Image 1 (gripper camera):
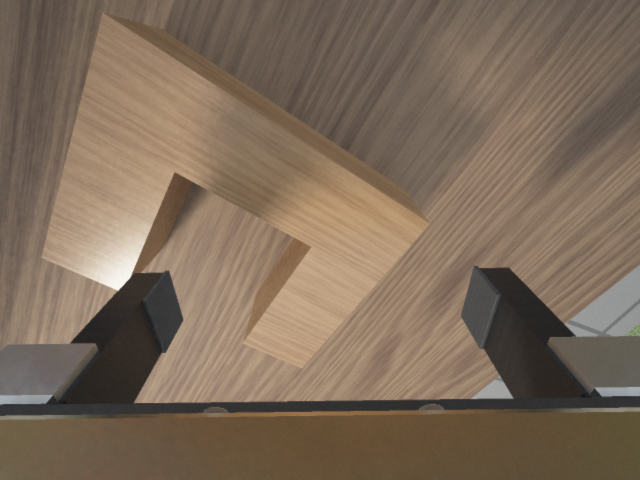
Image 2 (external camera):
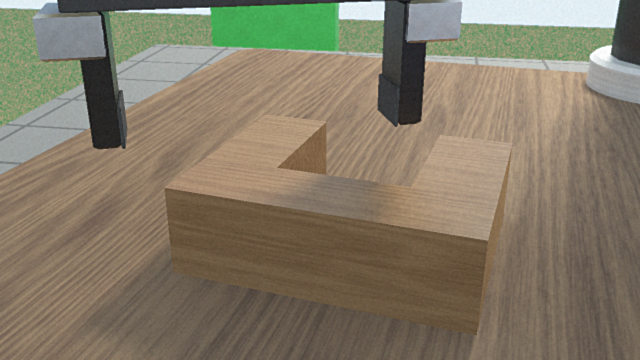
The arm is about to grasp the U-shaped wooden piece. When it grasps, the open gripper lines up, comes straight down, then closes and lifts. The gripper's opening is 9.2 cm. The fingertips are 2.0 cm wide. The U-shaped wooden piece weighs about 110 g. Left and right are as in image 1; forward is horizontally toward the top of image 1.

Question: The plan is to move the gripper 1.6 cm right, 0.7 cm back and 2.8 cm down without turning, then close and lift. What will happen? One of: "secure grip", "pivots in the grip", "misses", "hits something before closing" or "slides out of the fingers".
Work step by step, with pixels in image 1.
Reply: Open fingertips: (246, 266) and (471, 262)
Their height above the table: 1.4 cm
Way in: clear.
The fingers overlap it by 1.7 cm from their tips.
Width at the pads: 3.8 cm
Once gripped, the pads press on it head-on.
Weight: about 110 g
Center of mass: (248, 208), 4.0 cm horizontally from the middle of where it's gripped
The pads can hold that.
Answer: secure grip

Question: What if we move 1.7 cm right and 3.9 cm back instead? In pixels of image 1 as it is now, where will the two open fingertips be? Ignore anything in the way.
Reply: (245, 378) and (488, 375)

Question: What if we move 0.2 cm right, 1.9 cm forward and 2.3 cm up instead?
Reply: (128, 293) and (539, 287)

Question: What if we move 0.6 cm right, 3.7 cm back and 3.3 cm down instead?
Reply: (234, 315) and (431, 312)

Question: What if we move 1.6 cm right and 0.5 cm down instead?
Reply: (230, 286) and (508, 282)

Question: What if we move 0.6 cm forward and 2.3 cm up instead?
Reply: (133, 335) and (512, 330)

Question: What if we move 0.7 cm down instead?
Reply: (185, 282) and (457, 278)
